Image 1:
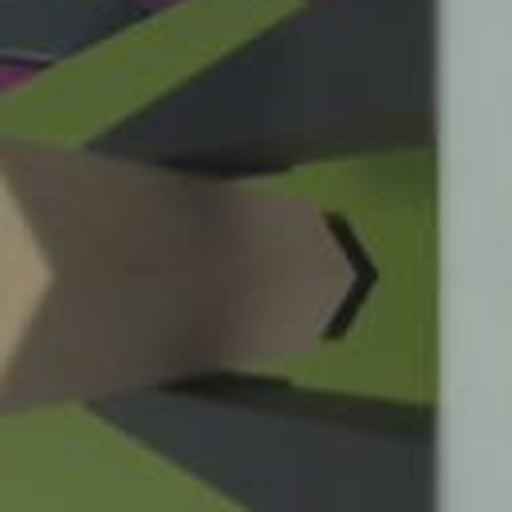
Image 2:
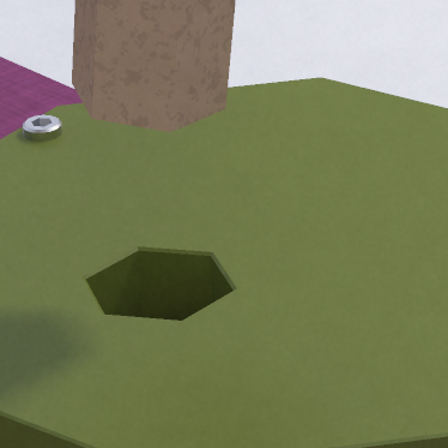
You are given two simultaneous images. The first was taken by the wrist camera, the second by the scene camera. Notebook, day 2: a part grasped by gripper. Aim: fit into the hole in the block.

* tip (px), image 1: (270, 275)
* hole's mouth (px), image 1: (303, 275)
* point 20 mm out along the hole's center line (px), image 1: (281, 275)
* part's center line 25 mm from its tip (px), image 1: (204, 275)
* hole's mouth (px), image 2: (158, 282)
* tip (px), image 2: (148, 95)
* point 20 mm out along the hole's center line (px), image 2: (151, 154)
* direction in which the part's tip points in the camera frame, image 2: [-0.07, 0.82, 0.57]
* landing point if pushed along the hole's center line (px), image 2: (158, 282)
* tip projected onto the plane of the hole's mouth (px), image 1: (303, 275)
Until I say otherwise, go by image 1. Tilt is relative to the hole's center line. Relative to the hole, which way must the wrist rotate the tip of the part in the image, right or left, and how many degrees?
Left, 7 degrees
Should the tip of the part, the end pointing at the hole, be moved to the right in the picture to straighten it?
No
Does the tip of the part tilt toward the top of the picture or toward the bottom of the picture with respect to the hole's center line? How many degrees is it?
0°
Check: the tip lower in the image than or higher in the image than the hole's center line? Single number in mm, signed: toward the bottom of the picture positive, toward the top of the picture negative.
0.0
